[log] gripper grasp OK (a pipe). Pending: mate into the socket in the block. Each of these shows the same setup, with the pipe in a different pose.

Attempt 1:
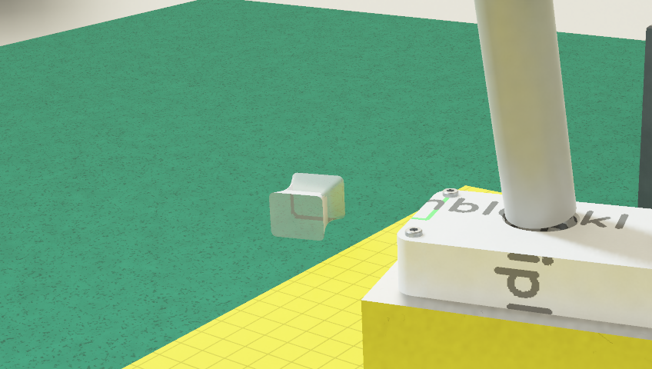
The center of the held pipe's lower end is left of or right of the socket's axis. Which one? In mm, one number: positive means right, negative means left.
-0.1
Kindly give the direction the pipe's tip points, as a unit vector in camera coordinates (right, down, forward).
[0.19, 0.87, 0.44]

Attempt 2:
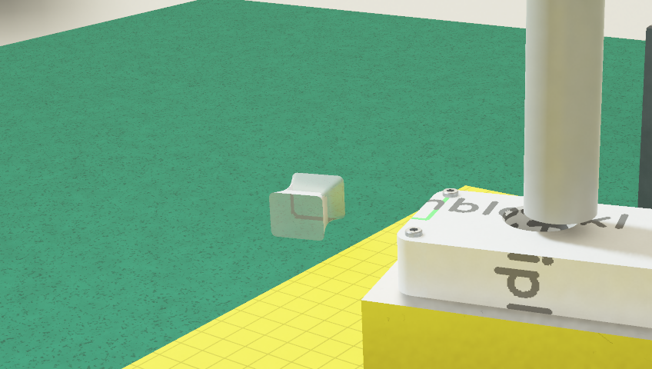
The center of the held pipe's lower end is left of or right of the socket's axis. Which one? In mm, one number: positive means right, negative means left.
6.0
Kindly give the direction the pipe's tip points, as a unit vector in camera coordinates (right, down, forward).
[0.04, 0.94, 0.33]

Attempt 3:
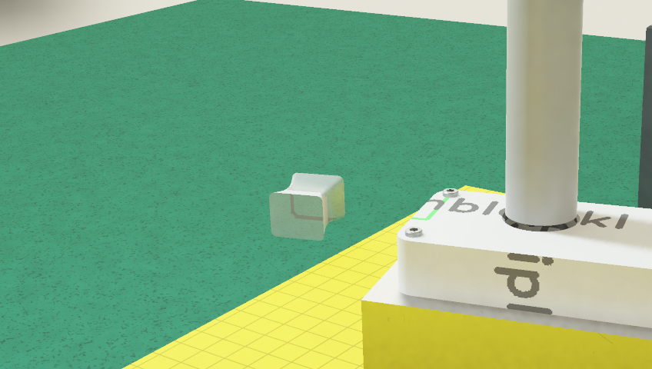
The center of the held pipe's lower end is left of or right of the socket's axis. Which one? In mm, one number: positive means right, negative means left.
0.0
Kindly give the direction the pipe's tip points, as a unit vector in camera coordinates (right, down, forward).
[0.04, 0.94, 0.33]

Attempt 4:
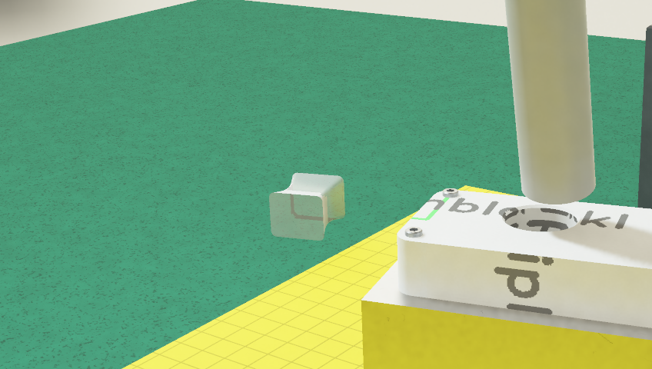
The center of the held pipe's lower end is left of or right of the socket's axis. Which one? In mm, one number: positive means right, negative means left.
5.2
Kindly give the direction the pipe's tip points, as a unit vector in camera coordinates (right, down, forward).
[0.16, 0.87, 0.48]

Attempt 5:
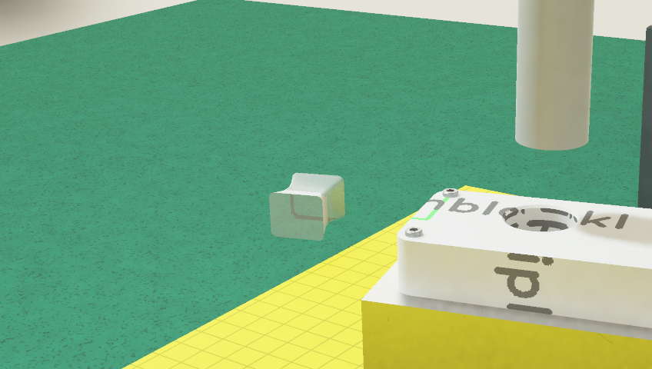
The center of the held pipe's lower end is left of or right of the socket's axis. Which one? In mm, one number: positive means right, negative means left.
2.9
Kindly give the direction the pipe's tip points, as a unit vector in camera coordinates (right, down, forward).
[0.03, 0.94, 0.34]

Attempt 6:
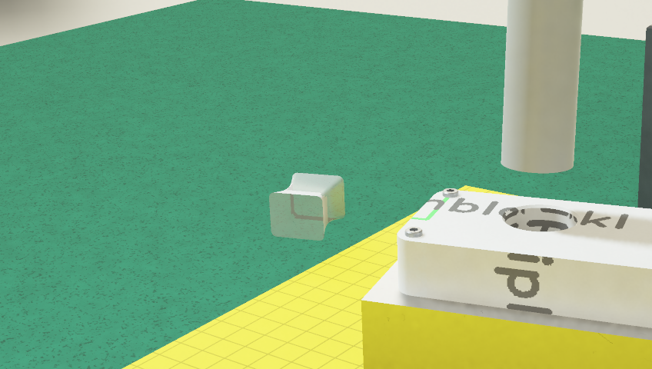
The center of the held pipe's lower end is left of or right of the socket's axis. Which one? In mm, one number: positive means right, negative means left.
-1.5
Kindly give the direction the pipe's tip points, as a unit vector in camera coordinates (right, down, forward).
[0.00, 0.96, 0.28]

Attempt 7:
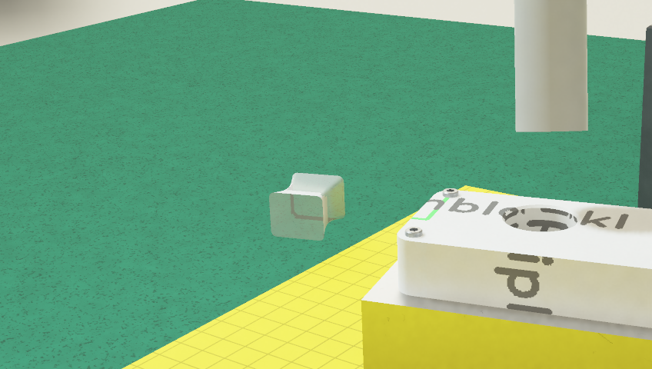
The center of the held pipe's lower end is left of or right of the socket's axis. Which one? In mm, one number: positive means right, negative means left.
2.8
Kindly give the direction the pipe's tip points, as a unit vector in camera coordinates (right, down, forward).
[0.02, 1.00, 0.05]
